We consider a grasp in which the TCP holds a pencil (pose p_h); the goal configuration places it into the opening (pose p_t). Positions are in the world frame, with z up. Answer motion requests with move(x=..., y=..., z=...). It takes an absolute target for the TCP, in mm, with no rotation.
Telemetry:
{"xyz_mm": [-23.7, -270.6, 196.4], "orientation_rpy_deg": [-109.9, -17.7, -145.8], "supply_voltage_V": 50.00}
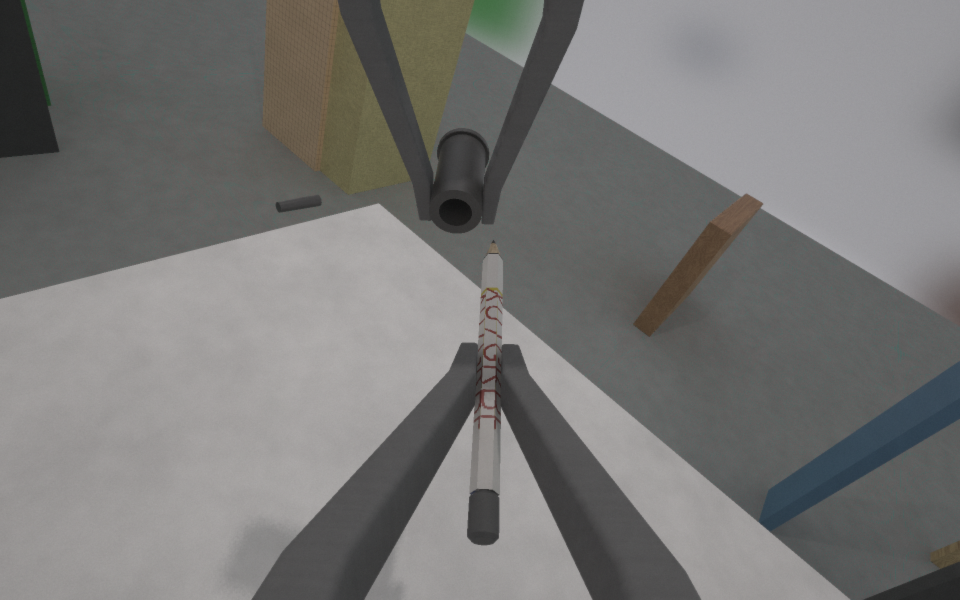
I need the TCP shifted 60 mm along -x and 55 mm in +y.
move(x=-83.7, y=-215.6, z=196.4)
